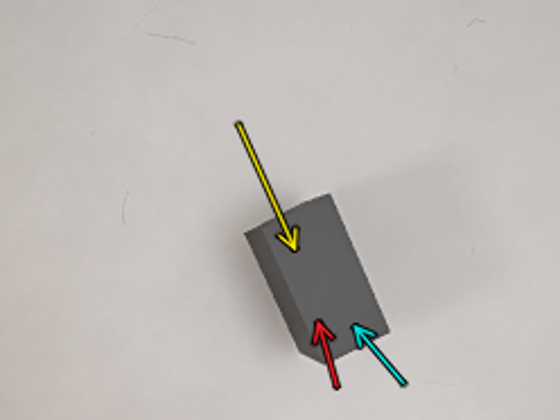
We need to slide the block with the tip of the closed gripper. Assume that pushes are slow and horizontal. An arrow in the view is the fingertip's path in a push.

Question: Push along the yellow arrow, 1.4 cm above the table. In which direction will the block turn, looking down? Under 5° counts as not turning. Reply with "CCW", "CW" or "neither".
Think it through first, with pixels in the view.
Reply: The push goes from (238, 124) to (294, 248).
In the view, it goes mostly down.
The center of mass is at (313, 280). Projected to the push's height, it's at (309, 279).
The push's line passes through the center of mass.
Pushing down, through the center of mass, slides it with almost no turn.
Answer: neither
